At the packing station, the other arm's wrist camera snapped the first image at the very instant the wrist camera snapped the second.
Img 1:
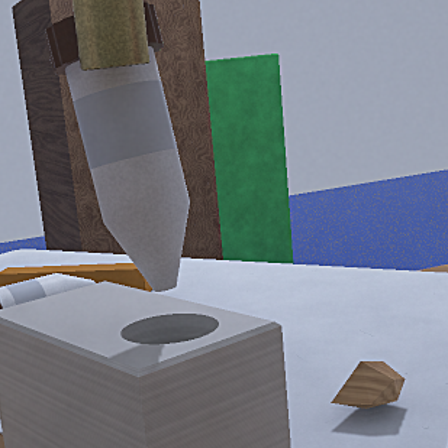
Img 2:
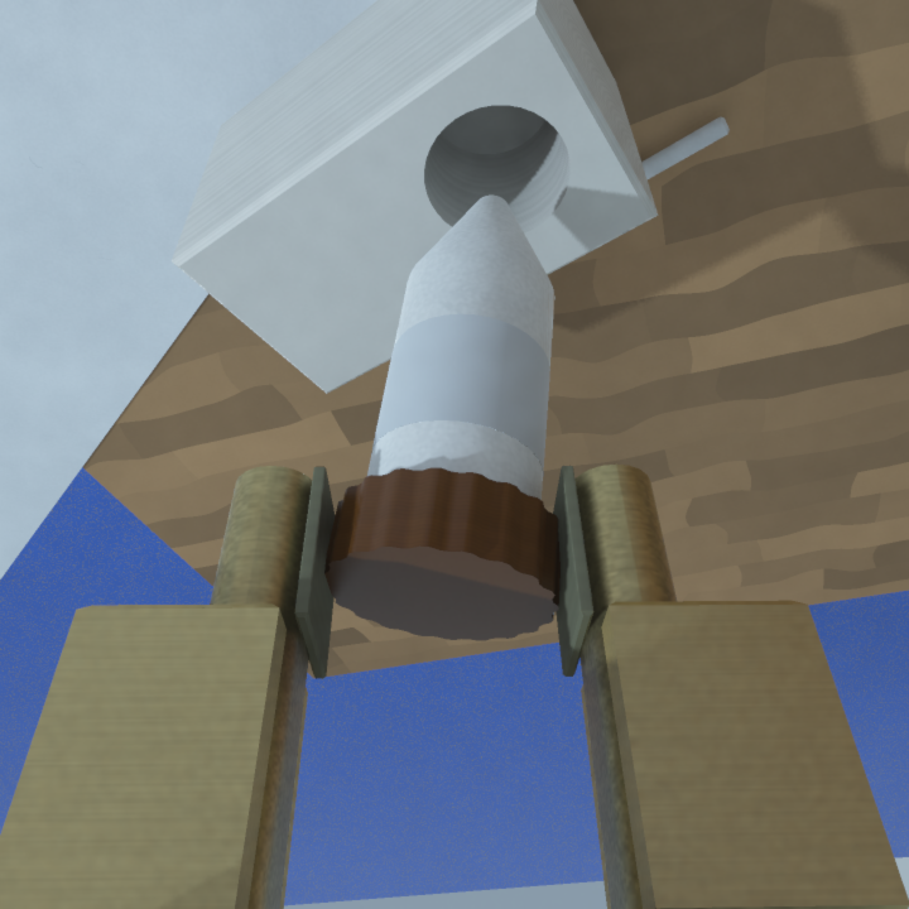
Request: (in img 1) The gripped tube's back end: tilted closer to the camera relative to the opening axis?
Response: No
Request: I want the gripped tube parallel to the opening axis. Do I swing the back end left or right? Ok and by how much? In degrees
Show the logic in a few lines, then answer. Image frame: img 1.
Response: Tip at (165, 289)
50 mm back along its center line: (119, 102)
If it were straight, that would be at (144, 97)
The difference has a component of 25.9 px left
At about 3.94 px/mm, that's 25.9 / 3.94 = 6.6 mm
Its back end leans asin(6.6 / 50) = 8° that way, so its tip points right
Final answer: Right, 8 degrees
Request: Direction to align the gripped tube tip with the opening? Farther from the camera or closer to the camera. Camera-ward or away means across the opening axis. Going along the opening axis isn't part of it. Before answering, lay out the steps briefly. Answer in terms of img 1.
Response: Img 1: tip at (165, 289), opening at (169, 328)
Img 2: tip at (492, 209), opening at (497, 177)
Let g be the gap along the axis, d the offset away from img 1's camera, and s the offset to the right in img 1
s ≈ 0.1 mm
In img 1 it looks 10.3 mm out along the axis: 0.96 g + 0.29 d = 10.3
In img 2 it looks -1.3 mm across the axis (right is positive): -0.99 d + 0.14 s = -1.3
Solving: g = 10.3 mm, d = 1.3 mm
Final answer: Closer
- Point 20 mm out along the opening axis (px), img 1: (161, 255)
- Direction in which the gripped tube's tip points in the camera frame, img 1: [0.24, 0.97, 0.10]
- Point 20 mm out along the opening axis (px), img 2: (502, 242)
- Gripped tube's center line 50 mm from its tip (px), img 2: (458, 453)
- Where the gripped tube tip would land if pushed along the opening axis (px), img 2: (489, 176)
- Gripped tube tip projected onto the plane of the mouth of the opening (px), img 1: (169, 326)
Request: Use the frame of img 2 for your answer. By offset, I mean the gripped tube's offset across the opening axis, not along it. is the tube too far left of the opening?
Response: yes
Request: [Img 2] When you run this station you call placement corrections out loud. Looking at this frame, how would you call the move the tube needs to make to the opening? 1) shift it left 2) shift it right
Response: 2
